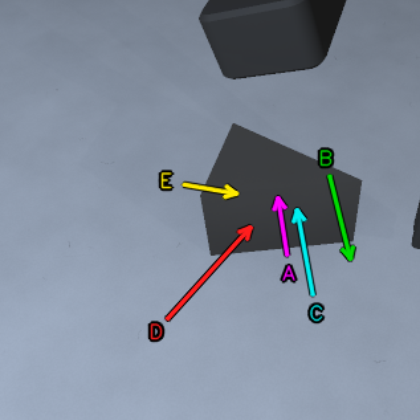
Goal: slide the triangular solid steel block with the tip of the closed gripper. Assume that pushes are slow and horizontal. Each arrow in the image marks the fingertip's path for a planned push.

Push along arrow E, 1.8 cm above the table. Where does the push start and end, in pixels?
From (184, 184) to (236, 193)

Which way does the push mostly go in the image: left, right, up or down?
right

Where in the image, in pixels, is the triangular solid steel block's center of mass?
(265, 197)

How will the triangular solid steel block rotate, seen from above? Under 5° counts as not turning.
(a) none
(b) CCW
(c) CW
a
